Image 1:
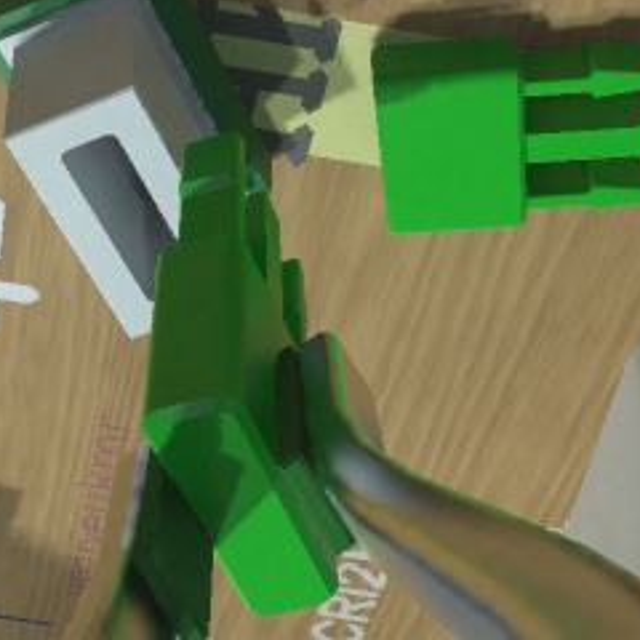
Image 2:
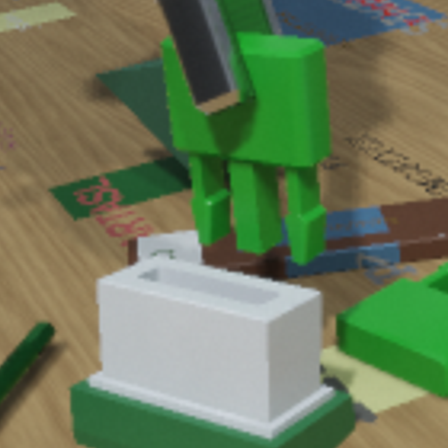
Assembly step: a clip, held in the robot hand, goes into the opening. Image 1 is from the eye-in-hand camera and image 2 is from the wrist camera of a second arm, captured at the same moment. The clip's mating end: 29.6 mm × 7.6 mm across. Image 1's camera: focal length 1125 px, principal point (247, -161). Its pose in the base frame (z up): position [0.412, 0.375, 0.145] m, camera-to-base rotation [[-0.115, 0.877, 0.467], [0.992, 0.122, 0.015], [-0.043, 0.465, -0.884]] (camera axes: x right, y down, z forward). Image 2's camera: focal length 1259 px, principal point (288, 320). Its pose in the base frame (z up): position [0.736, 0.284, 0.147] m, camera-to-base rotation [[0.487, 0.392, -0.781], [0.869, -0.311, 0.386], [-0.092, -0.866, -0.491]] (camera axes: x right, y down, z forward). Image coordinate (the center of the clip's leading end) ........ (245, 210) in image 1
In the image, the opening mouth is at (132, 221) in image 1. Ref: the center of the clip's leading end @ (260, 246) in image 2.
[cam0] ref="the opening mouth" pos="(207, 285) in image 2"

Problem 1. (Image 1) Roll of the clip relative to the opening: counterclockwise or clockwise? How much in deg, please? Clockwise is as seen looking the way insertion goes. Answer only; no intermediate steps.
clockwise, 2°
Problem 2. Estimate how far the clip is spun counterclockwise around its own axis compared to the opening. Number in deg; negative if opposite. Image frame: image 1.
-2
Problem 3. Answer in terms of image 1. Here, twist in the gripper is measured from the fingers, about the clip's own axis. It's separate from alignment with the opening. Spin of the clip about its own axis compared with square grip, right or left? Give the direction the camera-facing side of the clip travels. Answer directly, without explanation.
right
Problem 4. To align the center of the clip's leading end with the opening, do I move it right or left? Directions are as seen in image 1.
left
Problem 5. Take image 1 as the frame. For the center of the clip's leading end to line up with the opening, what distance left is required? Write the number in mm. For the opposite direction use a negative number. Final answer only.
15
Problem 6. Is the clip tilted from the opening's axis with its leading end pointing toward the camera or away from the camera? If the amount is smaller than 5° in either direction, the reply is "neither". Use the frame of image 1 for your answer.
neither
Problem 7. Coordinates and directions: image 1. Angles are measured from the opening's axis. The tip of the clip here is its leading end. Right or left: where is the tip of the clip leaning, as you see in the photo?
right
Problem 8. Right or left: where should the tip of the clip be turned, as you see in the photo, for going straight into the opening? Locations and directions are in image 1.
left
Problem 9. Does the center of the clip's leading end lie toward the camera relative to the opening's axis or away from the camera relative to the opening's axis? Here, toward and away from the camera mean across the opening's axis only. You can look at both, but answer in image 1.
toward
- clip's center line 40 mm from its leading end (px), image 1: (244, 494)
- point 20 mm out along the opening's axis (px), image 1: (136, 338)
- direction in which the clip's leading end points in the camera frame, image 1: [0.00, -0.43, 0.90]
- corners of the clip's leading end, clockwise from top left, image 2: (198, 243), (220, 230), (325, 250), (304, 264)
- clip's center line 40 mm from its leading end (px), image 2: (241, 53)
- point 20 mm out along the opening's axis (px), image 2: (205, 186)
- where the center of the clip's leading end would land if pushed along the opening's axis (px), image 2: (260, 265)
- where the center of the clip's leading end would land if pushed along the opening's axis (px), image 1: (242, 189)
